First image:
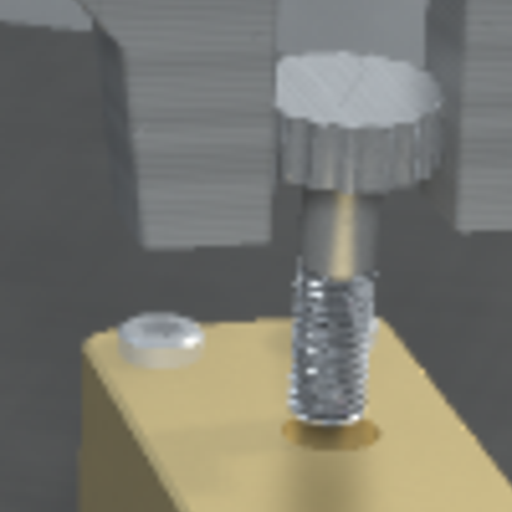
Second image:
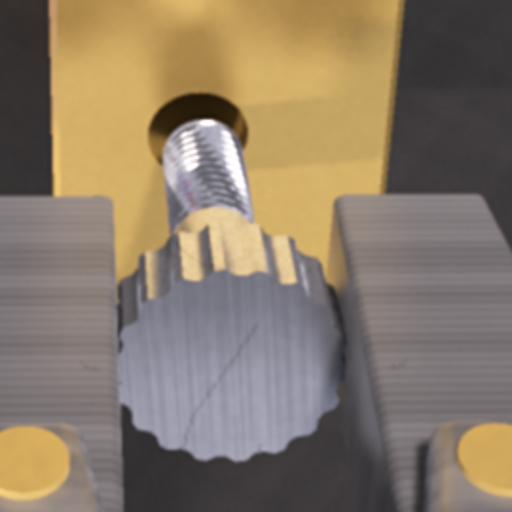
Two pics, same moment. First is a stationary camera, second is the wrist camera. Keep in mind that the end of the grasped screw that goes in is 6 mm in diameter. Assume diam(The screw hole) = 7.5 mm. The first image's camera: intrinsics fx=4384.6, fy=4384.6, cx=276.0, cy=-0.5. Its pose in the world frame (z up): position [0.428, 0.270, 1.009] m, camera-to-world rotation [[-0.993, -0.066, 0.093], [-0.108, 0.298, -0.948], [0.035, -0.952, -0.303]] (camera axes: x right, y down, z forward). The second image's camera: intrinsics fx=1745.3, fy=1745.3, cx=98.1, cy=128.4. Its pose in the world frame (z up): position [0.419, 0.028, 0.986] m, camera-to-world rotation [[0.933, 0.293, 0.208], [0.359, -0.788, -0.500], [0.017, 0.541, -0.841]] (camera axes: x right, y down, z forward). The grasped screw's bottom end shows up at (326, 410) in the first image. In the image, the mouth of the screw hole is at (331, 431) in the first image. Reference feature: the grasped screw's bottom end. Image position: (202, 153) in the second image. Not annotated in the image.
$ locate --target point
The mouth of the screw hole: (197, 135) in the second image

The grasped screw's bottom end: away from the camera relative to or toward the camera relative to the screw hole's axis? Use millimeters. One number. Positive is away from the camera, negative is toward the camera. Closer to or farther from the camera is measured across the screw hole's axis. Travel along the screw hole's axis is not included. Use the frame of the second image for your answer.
1
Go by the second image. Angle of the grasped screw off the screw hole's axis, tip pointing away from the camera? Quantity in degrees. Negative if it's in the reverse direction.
4
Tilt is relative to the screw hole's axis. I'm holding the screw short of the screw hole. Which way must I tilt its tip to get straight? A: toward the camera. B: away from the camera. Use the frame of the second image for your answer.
A
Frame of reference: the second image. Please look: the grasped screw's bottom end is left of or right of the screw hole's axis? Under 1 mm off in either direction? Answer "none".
none
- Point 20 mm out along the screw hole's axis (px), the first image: (341, 182)
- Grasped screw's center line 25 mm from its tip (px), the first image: (347, 105)
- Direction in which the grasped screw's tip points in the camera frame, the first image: [-0.06, 0.93, 0.36]
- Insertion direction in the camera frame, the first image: [-0.04, 0.95, 0.30]
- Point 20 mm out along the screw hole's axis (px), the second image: (217, 303)
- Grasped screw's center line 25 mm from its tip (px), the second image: (229, 355)
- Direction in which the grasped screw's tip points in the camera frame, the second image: [-0.01, -0.48, 0.88]
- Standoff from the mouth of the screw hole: 2 mm
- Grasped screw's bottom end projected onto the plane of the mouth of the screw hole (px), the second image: (201, 141)
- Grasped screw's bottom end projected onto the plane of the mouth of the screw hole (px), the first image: (325, 428)
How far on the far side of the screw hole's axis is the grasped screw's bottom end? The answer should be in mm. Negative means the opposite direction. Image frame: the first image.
0
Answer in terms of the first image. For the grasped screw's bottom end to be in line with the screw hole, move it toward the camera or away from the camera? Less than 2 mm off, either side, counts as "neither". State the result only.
neither
